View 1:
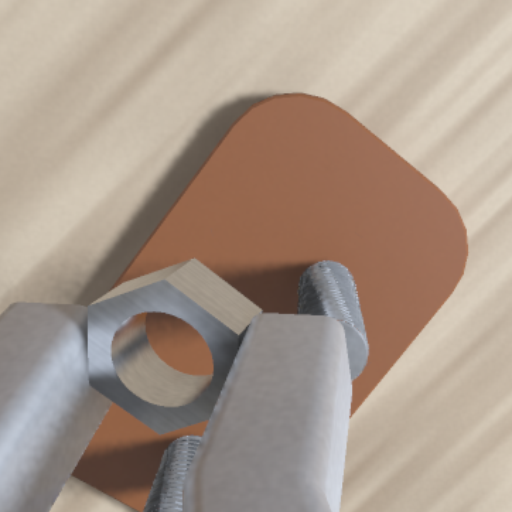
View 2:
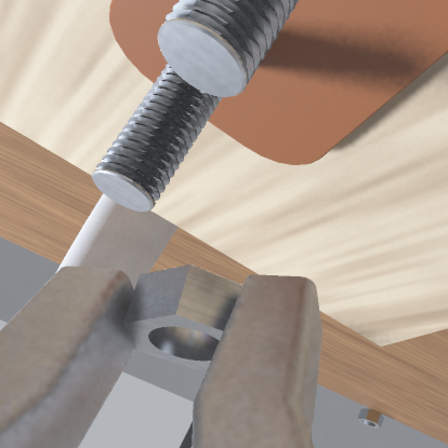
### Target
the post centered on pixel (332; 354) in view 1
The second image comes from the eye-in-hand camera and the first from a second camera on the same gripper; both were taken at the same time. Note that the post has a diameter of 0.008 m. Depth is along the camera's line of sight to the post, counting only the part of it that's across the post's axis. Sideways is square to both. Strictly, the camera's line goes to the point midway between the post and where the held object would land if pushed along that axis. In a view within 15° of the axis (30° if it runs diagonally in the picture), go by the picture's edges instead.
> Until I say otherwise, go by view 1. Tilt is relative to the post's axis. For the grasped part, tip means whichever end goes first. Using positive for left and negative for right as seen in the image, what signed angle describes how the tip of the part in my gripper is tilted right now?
-13°
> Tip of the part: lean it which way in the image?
Left
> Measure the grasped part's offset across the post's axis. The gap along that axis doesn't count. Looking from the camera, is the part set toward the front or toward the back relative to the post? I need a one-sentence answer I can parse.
It is set toward the front.
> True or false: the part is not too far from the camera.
True
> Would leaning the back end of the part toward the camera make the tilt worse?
No
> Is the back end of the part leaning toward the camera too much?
No
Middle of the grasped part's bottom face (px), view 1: x=192, y=332
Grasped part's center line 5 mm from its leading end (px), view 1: x=170, y=352
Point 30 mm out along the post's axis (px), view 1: x=342, y=487
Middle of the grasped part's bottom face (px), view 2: x=201, y=295
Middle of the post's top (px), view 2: x=122, y=192
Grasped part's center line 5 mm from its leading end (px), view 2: x=191, y=331
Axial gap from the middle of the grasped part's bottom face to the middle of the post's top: 8.0 mm
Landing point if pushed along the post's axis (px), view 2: x=229, y=243
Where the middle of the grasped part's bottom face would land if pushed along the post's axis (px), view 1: x=202, y=308
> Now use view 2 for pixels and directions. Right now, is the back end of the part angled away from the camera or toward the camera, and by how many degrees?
Toward the camera, 11 degrees
